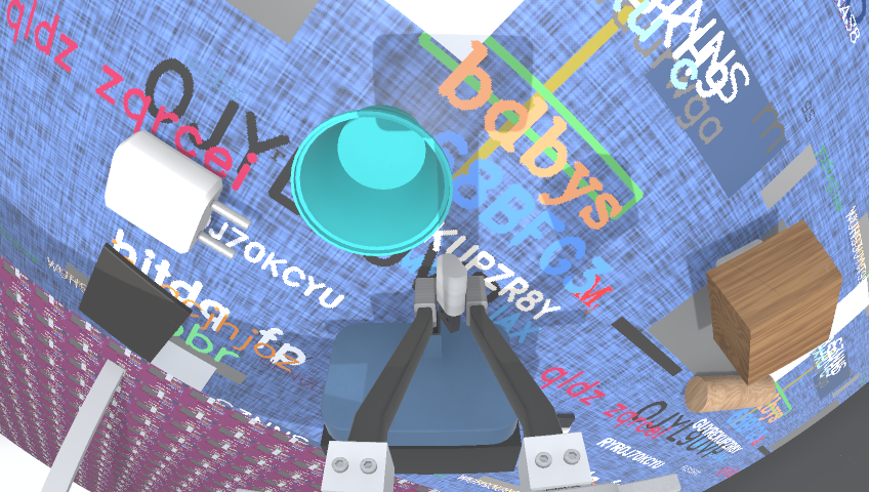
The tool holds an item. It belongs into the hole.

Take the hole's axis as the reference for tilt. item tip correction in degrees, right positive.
2
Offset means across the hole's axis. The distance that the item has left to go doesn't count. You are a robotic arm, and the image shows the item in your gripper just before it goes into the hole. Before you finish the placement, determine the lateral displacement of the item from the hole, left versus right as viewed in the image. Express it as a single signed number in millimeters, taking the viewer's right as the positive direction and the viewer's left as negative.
+7 mm
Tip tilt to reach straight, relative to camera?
2° toward the camera.
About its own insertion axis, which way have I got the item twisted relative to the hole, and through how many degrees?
Counterclockwise, through 26 degrees.
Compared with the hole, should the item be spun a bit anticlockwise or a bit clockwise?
clockwise
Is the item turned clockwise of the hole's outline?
No.
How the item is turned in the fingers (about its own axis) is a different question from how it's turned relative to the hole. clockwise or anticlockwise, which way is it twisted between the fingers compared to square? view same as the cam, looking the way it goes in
anticlockwise
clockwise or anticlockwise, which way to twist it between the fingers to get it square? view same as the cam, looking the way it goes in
clockwise
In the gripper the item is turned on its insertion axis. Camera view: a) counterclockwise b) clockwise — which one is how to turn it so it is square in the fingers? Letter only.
b
